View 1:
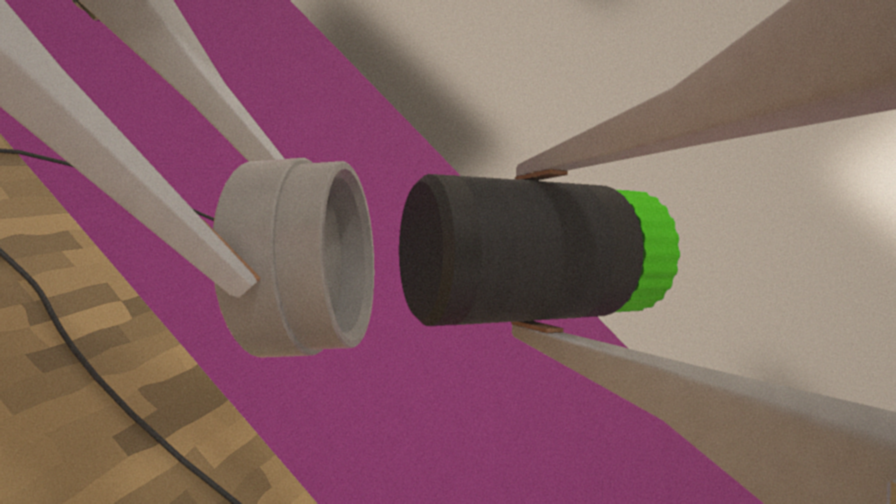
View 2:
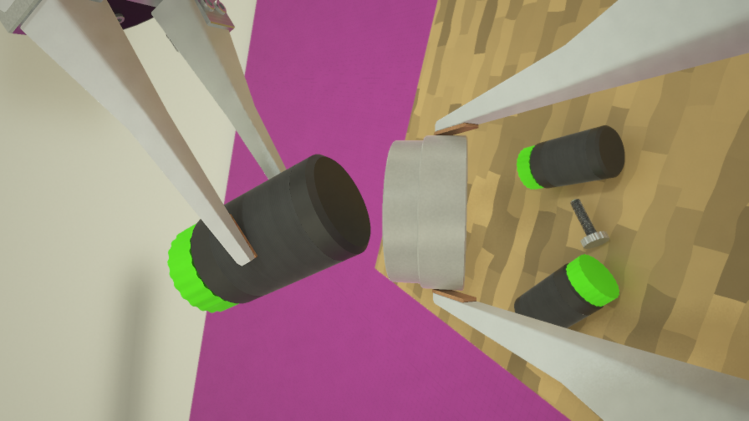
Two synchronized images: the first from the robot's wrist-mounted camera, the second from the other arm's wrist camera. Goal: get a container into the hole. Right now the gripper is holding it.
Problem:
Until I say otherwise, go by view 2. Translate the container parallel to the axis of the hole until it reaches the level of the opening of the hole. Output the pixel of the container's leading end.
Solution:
(394, 201)
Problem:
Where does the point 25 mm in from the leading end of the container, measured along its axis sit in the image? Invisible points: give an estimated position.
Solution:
(289, 228)
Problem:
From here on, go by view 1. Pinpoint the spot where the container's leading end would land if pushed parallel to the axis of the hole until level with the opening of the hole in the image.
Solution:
(349, 253)
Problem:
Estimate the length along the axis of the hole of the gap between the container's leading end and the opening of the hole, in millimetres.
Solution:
17.9
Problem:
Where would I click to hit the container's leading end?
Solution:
(418, 250)
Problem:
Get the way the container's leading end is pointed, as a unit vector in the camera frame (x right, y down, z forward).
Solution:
[-0.93, 0.00, -0.38]
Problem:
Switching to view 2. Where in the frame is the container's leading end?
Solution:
(344, 200)
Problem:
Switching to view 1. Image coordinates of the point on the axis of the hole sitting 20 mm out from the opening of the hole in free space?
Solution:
(428, 250)
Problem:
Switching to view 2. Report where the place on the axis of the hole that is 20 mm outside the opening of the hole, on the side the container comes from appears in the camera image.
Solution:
(339, 209)
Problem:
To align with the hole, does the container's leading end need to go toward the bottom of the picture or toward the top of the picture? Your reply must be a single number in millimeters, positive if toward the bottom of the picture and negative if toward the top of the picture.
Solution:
+3.2
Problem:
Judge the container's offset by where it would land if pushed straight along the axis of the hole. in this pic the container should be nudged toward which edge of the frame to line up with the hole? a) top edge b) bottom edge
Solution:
b
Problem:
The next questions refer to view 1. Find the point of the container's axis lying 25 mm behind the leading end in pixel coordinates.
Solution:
(505, 250)
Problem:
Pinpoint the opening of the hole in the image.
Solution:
(352, 254)
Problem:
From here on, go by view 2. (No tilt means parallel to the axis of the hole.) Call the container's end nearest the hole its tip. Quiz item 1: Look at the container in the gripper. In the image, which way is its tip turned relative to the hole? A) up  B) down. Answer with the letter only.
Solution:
A
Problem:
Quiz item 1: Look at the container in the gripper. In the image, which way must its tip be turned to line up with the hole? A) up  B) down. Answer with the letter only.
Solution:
B
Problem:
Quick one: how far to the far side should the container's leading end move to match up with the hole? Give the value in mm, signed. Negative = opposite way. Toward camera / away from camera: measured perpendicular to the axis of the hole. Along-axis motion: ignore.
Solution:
+1.1
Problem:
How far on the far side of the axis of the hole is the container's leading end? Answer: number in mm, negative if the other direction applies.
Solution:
-1.1
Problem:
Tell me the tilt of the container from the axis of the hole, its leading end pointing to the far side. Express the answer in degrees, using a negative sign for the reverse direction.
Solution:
-10.9
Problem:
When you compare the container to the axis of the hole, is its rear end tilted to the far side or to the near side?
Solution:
far side
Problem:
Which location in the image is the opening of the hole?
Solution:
(394, 211)
